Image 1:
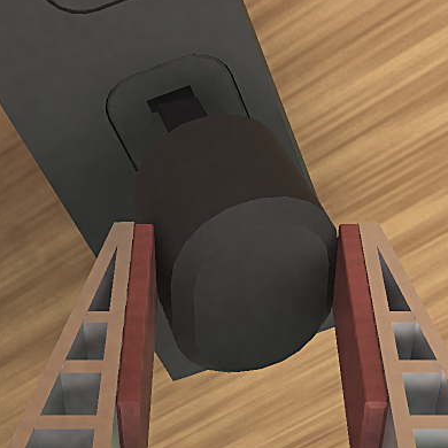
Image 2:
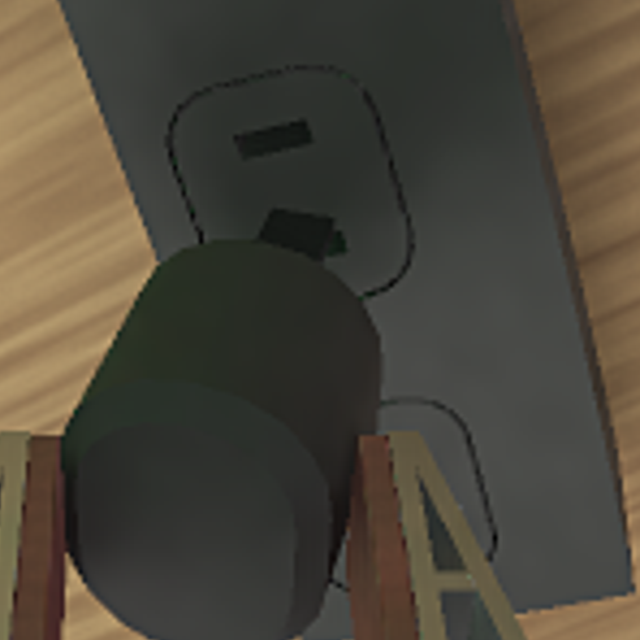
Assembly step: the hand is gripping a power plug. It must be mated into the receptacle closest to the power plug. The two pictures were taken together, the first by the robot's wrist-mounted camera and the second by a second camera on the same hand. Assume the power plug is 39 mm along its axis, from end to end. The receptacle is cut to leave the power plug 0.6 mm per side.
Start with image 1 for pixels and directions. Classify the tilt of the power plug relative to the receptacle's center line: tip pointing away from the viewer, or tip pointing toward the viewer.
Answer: Away

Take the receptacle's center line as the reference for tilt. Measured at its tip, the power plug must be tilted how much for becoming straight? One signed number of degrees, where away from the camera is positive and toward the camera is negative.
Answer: -3°

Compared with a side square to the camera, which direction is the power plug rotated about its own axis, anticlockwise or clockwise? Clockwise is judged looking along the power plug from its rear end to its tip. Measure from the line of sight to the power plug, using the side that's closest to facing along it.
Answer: Clockwise

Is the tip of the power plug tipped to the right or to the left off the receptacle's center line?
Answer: Left

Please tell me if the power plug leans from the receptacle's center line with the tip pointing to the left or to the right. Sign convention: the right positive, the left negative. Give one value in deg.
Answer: -10

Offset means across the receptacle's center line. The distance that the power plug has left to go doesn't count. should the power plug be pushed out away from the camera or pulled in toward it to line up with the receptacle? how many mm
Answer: pushed out away from the camera, 4 mm

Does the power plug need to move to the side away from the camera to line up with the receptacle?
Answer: Yes

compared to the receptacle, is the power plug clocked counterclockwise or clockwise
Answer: clockwise

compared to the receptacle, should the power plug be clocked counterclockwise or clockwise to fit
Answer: counterclockwise

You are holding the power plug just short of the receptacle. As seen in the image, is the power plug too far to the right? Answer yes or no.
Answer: No

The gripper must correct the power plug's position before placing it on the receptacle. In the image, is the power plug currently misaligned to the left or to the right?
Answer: To the left

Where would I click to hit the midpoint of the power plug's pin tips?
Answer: (178, 137)

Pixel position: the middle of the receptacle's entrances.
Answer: (184, 127)

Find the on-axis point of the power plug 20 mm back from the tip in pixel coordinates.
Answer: (216, 212)

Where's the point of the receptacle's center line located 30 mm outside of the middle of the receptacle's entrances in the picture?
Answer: (209, 253)

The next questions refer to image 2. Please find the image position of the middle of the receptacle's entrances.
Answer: (291, 195)

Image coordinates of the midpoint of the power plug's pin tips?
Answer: (302, 272)

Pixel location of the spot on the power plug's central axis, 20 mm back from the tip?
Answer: (248, 397)

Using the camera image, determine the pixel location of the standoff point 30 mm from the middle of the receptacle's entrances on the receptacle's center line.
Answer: (263, 359)

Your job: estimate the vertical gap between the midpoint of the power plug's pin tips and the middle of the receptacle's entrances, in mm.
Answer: 8 mm

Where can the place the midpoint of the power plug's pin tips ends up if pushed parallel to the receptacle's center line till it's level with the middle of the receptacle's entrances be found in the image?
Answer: (307, 233)

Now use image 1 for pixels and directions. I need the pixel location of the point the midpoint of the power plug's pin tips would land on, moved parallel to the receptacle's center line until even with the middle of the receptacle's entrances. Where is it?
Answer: (172, 108)

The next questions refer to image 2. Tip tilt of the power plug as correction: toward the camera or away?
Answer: As correction, the tip should be tilted 5° away from the camera.
